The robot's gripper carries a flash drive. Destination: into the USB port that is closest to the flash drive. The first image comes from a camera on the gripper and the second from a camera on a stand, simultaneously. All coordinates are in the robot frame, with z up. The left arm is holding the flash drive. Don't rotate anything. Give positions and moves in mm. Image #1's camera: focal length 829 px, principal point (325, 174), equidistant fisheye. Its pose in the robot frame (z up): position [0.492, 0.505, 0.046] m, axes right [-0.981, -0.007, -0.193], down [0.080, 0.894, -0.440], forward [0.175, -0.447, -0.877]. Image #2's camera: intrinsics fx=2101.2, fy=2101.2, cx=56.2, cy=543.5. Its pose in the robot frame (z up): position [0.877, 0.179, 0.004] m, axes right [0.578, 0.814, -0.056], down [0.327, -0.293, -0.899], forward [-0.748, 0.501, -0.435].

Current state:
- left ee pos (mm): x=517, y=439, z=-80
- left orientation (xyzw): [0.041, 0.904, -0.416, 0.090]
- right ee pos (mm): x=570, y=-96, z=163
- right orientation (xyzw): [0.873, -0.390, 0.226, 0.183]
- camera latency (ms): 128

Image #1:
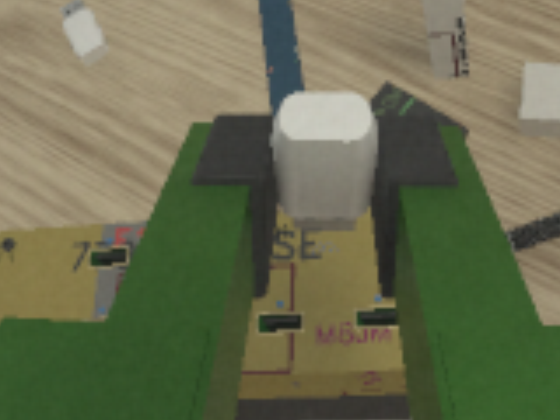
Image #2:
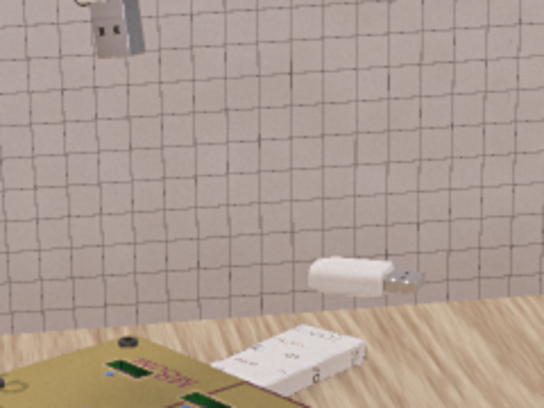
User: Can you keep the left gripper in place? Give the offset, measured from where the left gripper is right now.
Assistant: x=0, y=0, z=0
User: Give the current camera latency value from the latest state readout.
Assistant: 128 ms
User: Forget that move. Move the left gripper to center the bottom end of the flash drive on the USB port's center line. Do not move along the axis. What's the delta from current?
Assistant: x=-1, y=-1, z=0
